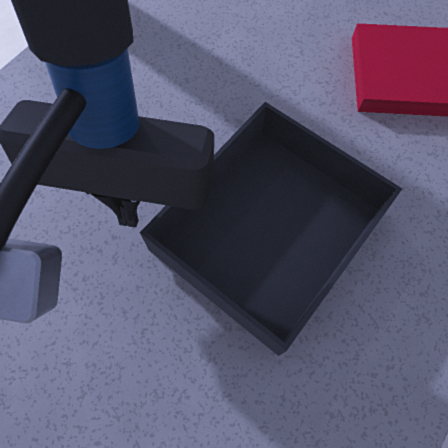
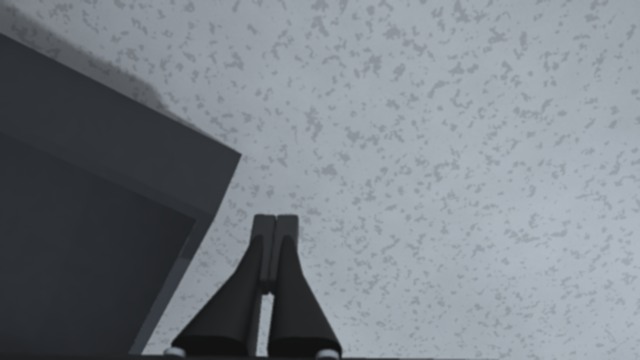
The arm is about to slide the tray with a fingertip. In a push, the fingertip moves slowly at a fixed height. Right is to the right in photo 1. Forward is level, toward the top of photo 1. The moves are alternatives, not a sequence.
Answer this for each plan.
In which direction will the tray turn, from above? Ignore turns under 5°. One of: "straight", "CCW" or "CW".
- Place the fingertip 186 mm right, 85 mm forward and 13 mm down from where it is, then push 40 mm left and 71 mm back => CW
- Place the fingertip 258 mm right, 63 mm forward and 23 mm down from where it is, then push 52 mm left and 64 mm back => CW
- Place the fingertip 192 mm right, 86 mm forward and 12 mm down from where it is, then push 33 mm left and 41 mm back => straight
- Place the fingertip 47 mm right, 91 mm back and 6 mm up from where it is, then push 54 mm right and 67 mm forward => straight
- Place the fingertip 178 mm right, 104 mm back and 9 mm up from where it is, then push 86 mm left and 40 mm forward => CW
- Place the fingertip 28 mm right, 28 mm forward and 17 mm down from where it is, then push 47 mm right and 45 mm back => CCW
